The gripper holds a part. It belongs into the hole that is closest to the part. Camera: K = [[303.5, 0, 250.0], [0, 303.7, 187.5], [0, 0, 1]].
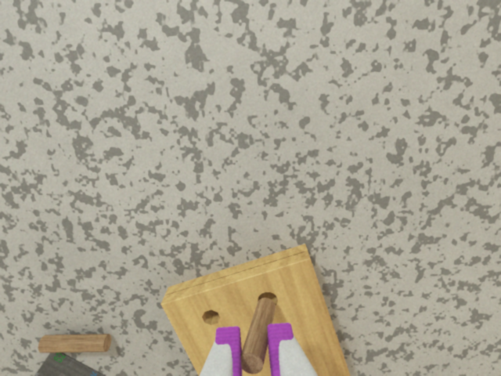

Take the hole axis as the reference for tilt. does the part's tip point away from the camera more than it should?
yes

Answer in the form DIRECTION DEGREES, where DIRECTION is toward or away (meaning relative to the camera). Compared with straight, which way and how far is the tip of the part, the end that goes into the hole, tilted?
away 6

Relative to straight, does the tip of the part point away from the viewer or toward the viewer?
away

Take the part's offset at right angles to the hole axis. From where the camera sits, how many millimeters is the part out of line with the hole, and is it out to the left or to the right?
0.7 mm, to the left

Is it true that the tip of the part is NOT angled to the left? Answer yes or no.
yes

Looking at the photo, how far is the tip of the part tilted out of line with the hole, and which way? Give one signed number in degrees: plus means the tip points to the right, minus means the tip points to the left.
11°
